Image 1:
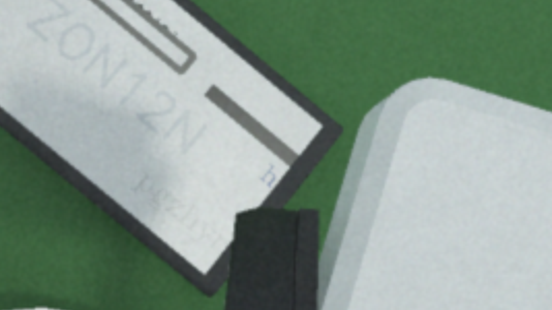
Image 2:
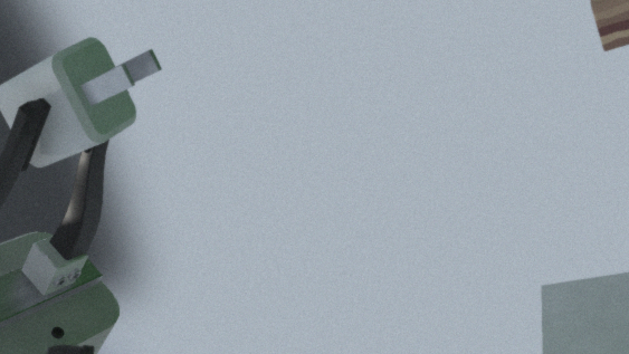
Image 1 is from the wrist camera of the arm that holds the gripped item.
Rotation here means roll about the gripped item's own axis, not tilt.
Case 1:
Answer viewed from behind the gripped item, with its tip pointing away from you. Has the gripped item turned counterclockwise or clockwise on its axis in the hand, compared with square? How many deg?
12.3° clockwise
